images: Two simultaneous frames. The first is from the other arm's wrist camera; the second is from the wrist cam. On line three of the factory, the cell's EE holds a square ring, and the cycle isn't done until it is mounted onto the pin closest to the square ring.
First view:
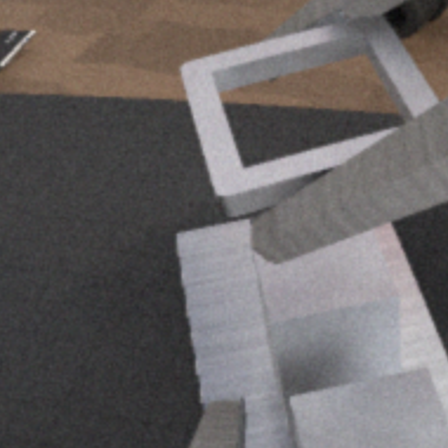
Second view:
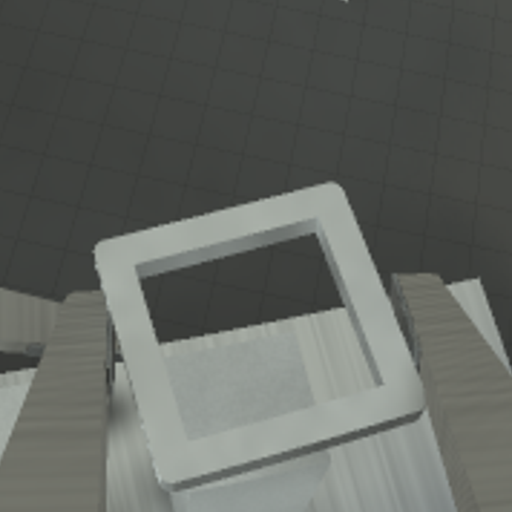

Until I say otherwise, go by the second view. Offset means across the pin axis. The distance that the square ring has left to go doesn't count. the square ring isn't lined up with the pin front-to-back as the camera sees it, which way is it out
forward, toward the camera
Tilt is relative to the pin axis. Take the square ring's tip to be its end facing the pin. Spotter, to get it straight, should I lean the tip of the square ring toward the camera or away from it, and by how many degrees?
Away from the camera, 2°
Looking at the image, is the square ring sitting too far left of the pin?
Yes
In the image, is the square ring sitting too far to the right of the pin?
No
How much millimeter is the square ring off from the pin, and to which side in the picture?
1.0 mm to the left
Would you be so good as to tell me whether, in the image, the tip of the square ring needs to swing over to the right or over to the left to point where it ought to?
It needs to swing 4° over to the left.
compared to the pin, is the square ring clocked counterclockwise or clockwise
counterclockwise
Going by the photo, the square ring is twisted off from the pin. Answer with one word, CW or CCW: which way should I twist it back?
CW
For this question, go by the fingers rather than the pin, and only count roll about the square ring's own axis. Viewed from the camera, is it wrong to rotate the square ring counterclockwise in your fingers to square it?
Yes
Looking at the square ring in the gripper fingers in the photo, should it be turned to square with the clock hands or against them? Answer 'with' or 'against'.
with
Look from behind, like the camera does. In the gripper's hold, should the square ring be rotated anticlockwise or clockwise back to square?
It should be rotated clockwise by 13 degrees.
